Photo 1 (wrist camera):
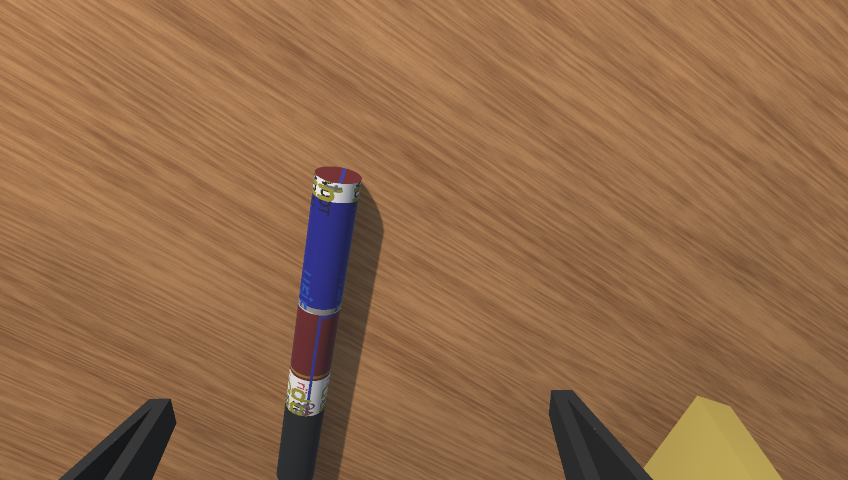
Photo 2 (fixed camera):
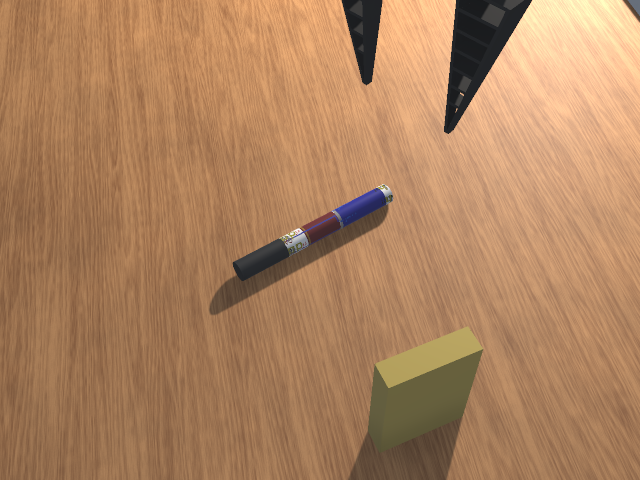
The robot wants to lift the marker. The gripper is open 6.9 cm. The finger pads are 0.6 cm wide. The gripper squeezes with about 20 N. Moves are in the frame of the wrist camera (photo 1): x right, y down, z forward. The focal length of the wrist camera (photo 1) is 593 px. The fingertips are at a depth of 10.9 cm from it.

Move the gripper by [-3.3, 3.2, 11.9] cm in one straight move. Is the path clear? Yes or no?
Yes
